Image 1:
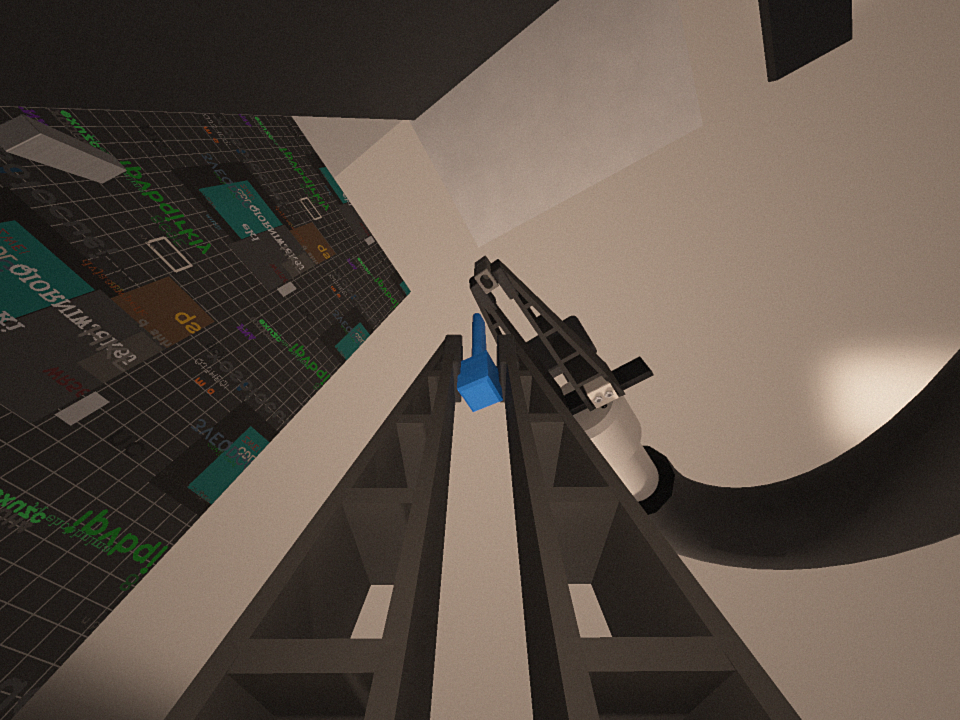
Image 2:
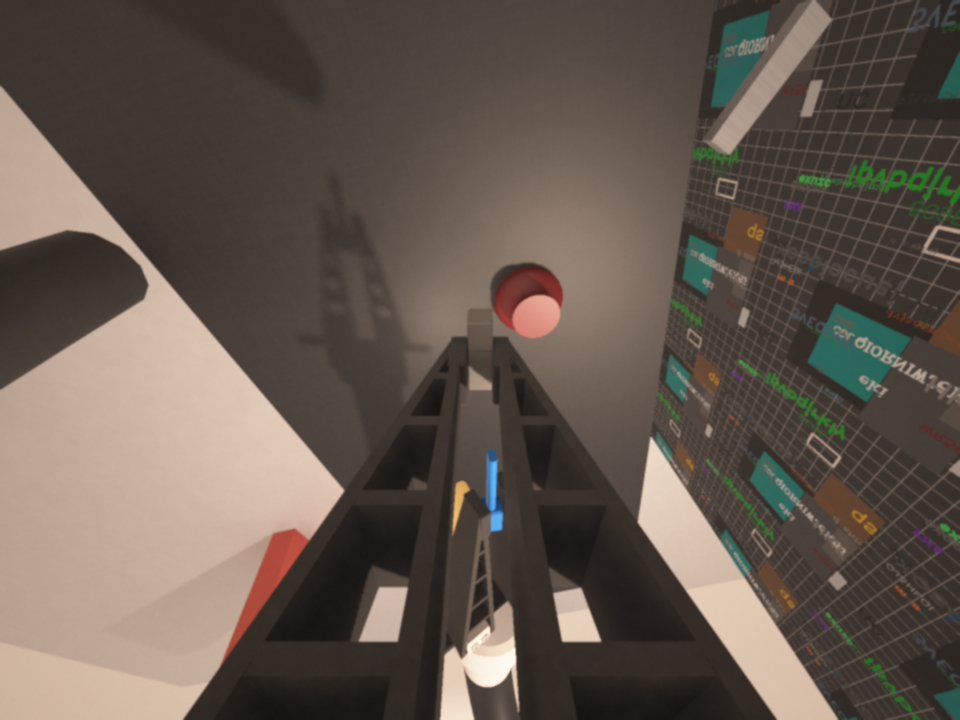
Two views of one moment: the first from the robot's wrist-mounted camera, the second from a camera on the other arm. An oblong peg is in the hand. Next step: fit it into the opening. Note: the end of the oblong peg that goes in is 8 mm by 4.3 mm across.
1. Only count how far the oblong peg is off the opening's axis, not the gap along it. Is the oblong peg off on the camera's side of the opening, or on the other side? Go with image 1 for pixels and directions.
the other side
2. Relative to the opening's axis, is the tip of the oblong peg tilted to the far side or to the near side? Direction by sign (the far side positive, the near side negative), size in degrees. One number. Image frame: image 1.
0
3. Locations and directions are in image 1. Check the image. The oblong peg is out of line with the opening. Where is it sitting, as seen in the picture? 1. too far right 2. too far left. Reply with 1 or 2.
2
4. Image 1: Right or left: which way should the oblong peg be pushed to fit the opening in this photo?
It should be pushed to the right.
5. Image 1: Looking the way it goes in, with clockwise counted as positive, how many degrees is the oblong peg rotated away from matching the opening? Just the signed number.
+8
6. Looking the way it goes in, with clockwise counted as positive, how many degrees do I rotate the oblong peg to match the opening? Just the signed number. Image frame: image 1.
-8
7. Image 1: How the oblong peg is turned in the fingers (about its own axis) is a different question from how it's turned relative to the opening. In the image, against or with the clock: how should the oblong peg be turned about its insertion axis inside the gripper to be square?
with the clock
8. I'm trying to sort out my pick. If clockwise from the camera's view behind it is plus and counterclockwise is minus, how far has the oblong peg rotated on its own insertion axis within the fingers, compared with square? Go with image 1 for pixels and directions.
-27°
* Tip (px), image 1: (478, 320)
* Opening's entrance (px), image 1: (486, 281)
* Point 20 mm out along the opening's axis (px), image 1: (487, 294)
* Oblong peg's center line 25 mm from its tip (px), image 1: (479, 346)
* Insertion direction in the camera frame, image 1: [-0.01, -0.53, 0.85]
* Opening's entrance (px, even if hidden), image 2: (480, 381)
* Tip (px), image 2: (492, 455)
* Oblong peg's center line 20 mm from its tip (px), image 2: (491, 481)
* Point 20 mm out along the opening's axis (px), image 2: (480, 417)
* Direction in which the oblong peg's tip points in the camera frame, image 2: [0.00, -0.84, -0.54]
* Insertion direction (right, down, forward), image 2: [0.00, -0.84, -0.54]
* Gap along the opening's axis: 45.2 mm
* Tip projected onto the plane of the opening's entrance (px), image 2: (494, 380)
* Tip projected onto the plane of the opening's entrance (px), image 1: (478, 287)
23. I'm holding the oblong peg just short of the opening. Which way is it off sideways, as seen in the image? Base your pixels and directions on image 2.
Right.
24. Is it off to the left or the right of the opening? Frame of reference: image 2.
right
